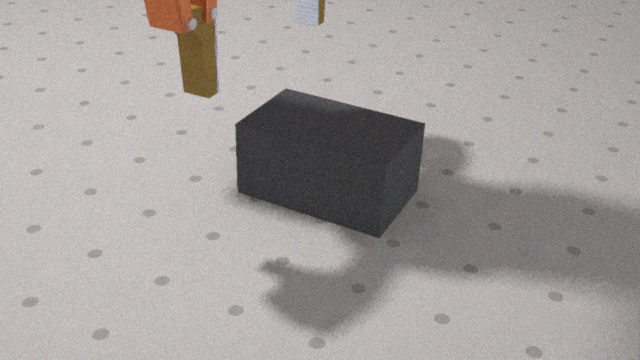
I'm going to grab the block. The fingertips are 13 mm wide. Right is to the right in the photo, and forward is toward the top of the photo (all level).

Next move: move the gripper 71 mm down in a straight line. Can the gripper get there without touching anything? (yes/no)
no
